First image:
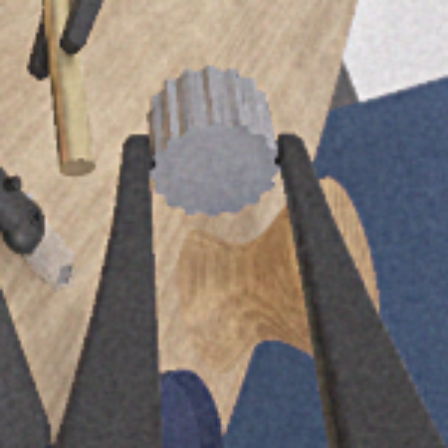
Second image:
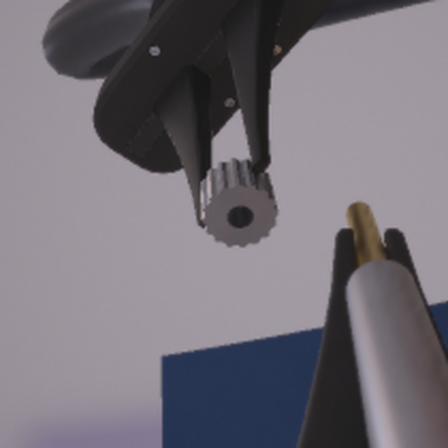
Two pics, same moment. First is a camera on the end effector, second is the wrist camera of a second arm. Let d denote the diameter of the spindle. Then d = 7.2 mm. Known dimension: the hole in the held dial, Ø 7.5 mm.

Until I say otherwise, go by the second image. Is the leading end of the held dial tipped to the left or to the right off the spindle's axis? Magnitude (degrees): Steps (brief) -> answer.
Leading end at (240, 217)
10 mm back along its center line: (237, 197)
If it were straight, that would be at (243, 206)
The difference has a component of 5.2 px to the left
At about 3.41 px/mm, that's 5.2 / 3.41 = 1.5 mm
Its tail end leans asin(1.5 / 10) = 9° that way, so its leading end points to the right
So: right, 9°
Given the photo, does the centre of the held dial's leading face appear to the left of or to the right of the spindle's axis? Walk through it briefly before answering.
Leading end at (240, 217), spindle at (359, 214)
Gap along the axis ≈ 4.8 mm
Pushed straight on, it lands at (238, 222)
Its miss has a component of 120.6 px to the left
Scale that way ≈ 3.71 px/mm
Offset = 120.6 / 3.71 = 32.5 mm
So: left
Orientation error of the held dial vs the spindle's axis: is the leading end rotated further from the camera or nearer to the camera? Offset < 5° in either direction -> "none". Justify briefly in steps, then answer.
Leading end at (240, 217)
10 mm back along its center line: (237, 197)
If it were straight, that would be at (243, 206)
The difference has a component of 9.3 px nearer to the camera
At about 3.29 px/mm, that's 9.3 / 3.29 = 2.8 mm
Its tail end leans asin(2.8 / 10) = 16° that way, so its leading end points further from the camera
So: further
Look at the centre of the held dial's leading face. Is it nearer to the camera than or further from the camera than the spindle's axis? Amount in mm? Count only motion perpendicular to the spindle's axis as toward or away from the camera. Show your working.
The second image: leading end at (240, 217), spindle at (359, 214)
The first image: leading end at (208, 114), spindle at (77, 168)
Let g be the gap along the axis, d the offset away from the second image's camera, and s the offset to the right in the second image
s ≈ -32.5 mm
In the second image it looks 8.4 mm out along the axis: 0.32 g - 0.91 d - 0.28 s = 8.4
In the first image it looks -6.6 mm out along the axis: 0.88 g + 0.33 d + 0.36 s = -6.6
Solving: g = 4.9 mm, d = 2.5 mm
So: further, 2.5 mm
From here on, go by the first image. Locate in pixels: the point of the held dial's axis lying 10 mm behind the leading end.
(212, 153)
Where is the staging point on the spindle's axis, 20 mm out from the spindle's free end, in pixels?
(88, 261)
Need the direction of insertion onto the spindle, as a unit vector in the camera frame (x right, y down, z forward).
[-0.13, -0.84, 0.52]
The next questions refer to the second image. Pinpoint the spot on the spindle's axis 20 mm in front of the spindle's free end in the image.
(353, 194)
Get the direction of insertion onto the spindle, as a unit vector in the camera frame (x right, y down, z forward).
[0.00, 0.30, -0.95]
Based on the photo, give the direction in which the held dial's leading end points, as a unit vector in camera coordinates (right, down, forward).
[0.15, 0.56, -0.82]
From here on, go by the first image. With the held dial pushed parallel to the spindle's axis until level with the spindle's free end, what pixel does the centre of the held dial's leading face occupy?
(203, 91)
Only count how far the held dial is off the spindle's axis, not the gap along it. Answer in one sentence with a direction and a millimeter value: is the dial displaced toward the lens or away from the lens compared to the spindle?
It is displaced 20.4 mm toward the lens.
